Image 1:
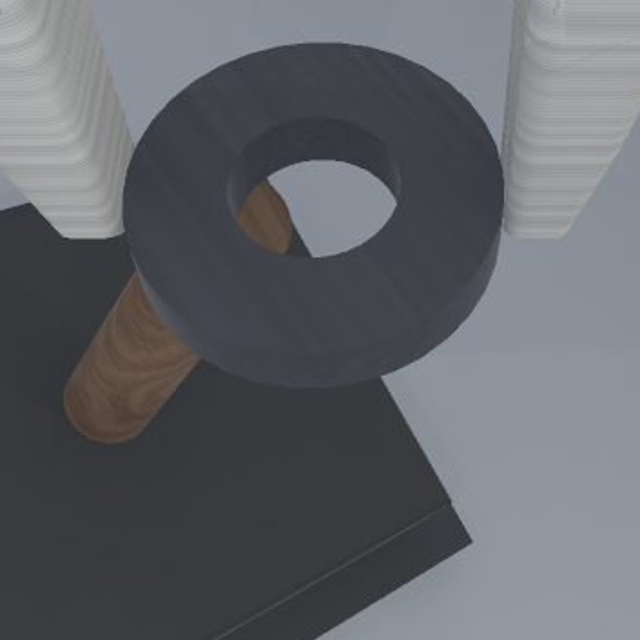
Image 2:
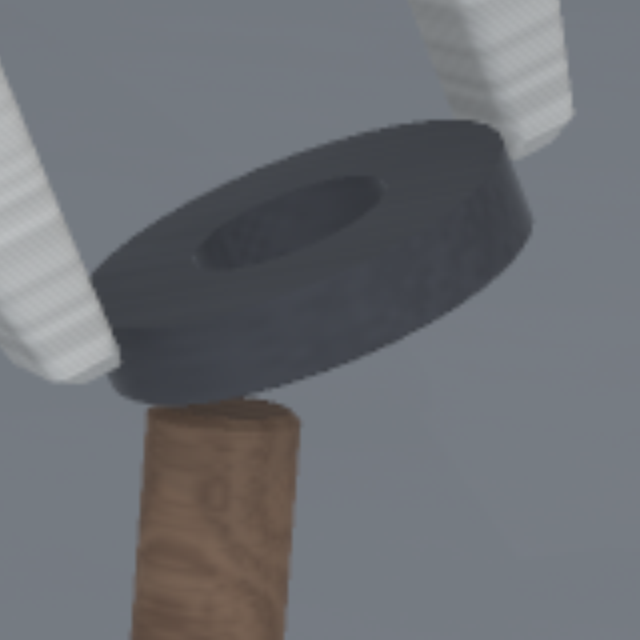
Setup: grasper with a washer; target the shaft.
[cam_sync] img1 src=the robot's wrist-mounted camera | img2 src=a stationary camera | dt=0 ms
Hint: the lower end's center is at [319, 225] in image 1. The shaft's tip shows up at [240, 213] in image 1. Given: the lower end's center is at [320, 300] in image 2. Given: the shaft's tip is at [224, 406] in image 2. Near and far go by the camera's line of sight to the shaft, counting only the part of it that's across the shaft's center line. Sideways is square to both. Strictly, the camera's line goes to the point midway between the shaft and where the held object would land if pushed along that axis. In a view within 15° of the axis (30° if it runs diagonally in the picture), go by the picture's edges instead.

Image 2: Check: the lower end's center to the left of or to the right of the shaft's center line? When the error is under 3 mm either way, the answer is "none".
right
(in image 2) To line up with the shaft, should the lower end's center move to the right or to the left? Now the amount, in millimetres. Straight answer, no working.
left, 6.3 mm
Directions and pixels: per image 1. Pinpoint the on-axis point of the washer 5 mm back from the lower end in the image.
[315, 193]
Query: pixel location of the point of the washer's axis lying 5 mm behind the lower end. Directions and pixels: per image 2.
[295, 239]
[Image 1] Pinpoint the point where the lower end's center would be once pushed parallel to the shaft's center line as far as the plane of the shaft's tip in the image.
[283, 269]
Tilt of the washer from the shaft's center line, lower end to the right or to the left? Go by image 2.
right
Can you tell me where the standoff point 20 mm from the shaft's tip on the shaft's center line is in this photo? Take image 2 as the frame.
[244, 135]
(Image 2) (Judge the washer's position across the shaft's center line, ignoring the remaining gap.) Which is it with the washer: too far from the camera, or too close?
Too close to the camera, 2.7 mm.
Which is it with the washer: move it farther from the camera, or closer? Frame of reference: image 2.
Move it farther from the camera, 2.7 mm.
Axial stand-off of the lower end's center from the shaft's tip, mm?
8.8 mm
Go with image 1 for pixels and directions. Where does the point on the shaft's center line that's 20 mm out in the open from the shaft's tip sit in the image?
[321, 97]
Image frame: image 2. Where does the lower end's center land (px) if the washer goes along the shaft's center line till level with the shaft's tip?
[311, 419]
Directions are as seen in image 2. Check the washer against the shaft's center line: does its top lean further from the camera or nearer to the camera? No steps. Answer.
nearer
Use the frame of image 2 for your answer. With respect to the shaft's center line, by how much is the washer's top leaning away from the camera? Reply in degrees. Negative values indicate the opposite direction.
-10.0
